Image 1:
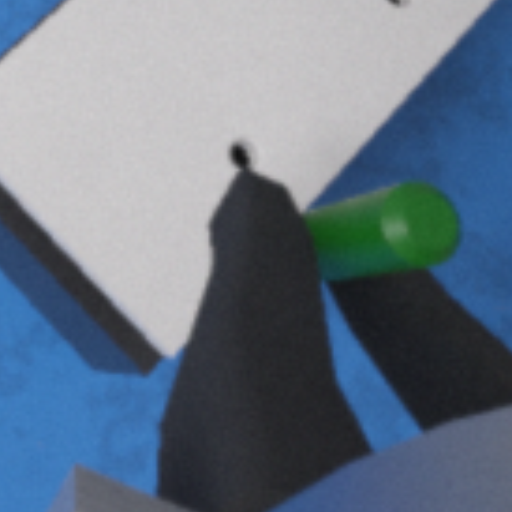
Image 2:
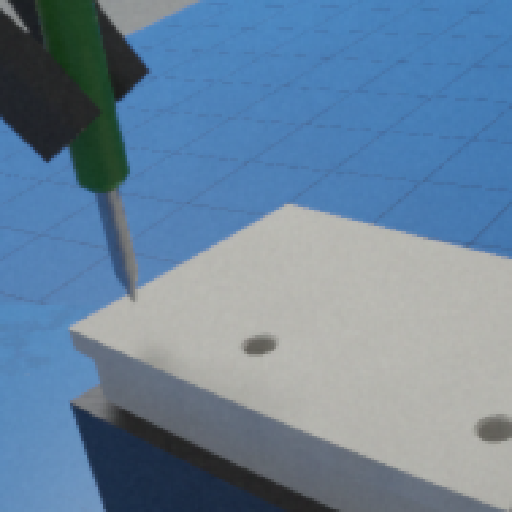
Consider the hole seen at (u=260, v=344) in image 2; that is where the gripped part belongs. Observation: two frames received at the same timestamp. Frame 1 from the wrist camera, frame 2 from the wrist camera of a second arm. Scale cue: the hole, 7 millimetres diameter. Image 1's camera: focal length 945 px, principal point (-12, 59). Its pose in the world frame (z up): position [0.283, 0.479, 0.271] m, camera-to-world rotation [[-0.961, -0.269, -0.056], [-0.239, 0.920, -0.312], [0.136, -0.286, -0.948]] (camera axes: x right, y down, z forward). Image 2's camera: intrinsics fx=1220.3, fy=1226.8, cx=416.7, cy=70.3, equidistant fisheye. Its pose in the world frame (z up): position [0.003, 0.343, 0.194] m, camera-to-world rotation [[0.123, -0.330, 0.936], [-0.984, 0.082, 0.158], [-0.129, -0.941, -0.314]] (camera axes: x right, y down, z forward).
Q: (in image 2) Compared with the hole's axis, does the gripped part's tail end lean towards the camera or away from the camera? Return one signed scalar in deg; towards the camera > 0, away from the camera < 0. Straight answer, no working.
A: 0.0
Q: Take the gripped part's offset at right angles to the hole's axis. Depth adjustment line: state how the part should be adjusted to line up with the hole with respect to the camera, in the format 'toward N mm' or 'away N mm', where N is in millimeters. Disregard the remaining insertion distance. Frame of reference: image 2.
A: toward 16.7 mm
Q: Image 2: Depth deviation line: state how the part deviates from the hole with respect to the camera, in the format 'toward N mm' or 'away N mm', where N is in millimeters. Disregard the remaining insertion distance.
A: away 16.7 mm
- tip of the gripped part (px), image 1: (211, 268)
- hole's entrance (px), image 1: (245, 154)
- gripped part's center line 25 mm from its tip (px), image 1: (260, 257)
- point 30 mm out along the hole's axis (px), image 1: (305, 125)
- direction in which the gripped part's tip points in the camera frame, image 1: [-0.14, 0.29, 0.95]
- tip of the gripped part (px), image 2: (134, 302)
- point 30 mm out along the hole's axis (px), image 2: (232, 212)
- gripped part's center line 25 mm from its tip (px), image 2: (108, 195)
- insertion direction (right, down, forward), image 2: [0.13, 0.94, 0.31]
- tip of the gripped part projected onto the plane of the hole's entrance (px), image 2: (142, 332)
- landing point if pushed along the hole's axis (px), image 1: (199, 270)
